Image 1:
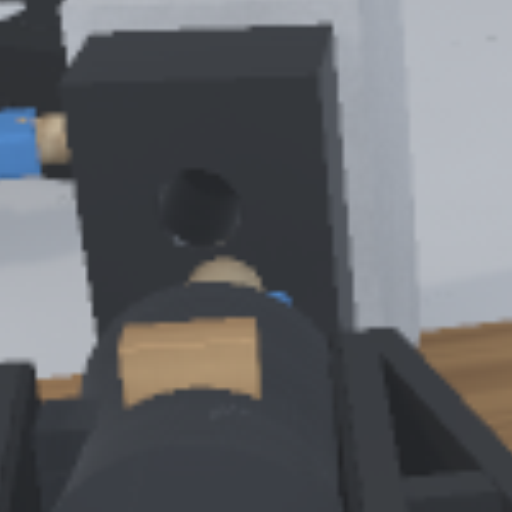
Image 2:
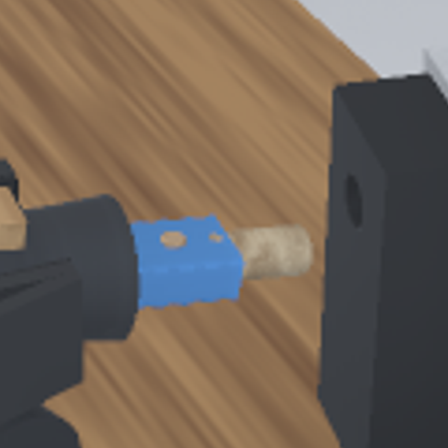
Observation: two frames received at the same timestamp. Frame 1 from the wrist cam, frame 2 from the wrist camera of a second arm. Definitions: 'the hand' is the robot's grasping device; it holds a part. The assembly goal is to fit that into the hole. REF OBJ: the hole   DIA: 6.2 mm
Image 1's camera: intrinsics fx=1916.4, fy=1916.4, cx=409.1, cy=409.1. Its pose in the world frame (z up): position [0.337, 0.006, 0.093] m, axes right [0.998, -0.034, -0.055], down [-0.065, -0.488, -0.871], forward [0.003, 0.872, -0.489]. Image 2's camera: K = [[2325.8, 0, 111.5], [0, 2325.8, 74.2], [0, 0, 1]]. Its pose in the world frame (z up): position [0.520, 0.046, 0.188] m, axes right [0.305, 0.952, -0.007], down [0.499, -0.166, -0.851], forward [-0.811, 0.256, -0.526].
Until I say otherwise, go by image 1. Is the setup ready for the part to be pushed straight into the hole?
No. Swing the part's tail end 3° left and 10° away from the camera, pivoting on its leading end. Move the part 3.7 mm left and 2.6 mm toward the camera. Then slide it straight in.
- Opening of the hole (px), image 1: (199, 209)
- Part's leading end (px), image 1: (224, 295)
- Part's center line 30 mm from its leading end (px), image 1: (209, 453)
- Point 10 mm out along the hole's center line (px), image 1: (178, 266)
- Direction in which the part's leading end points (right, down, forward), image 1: [-0.06, -0.36, 0.93]
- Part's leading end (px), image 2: (301, 249)
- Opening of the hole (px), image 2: (354, 201)
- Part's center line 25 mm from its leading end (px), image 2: (93, 269)
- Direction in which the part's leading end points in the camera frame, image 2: [0.93, -0.06, 0.36]
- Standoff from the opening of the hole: 6.8 mm
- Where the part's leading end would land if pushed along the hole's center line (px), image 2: (359, 241)
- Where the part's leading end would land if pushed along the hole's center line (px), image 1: (236, 255)
